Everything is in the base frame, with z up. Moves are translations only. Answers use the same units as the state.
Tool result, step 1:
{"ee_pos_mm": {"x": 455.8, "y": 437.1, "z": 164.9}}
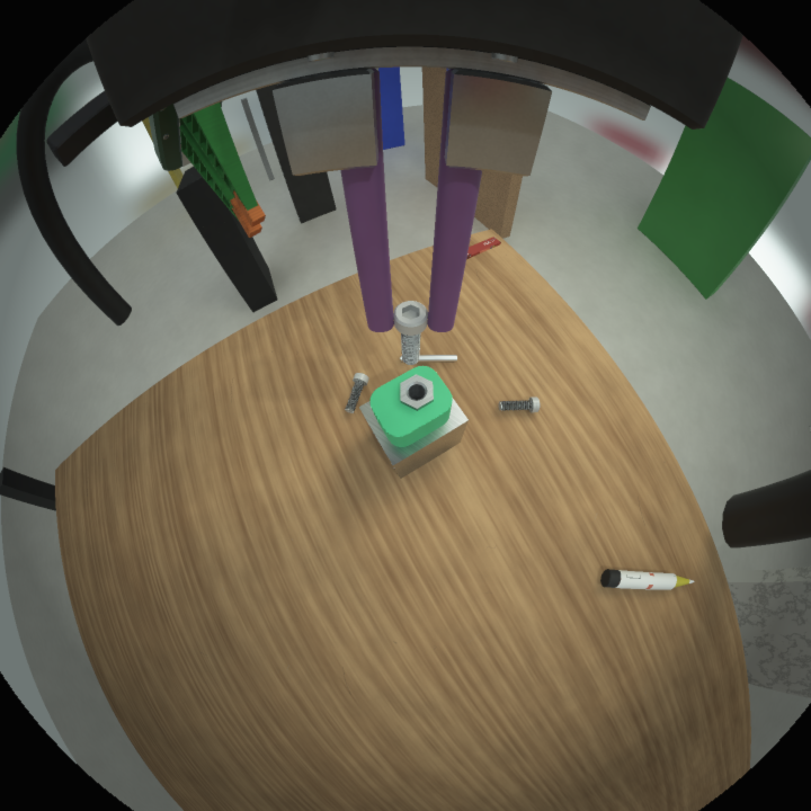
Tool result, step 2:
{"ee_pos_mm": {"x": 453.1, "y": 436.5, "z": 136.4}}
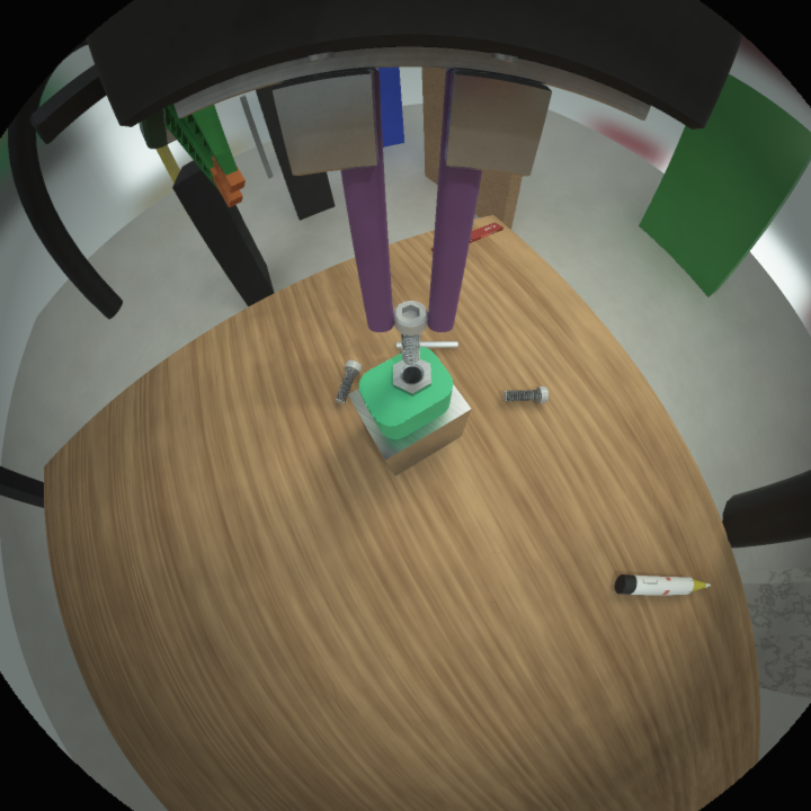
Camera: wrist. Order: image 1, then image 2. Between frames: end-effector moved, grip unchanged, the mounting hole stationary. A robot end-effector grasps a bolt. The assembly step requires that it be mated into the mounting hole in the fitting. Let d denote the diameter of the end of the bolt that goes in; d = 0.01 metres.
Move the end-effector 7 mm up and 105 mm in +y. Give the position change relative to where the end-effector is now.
{"x": 0.0, "y": 105.0, "z": 7.0}
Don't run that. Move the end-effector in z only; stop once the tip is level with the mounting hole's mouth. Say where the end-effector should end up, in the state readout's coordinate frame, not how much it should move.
{"x": 453.1, "y": 436.5, "z": 124.7}
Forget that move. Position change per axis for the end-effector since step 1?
{"x": -2.7, "y": -0.6, "z": -28.5}
